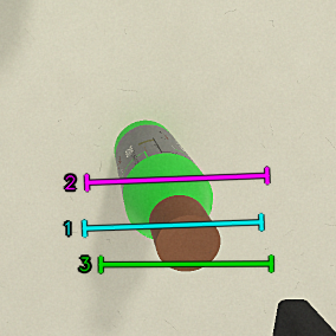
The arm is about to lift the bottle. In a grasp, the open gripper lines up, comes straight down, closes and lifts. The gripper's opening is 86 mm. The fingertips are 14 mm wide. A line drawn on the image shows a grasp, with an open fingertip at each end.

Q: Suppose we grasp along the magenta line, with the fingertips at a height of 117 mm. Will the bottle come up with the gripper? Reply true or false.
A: false
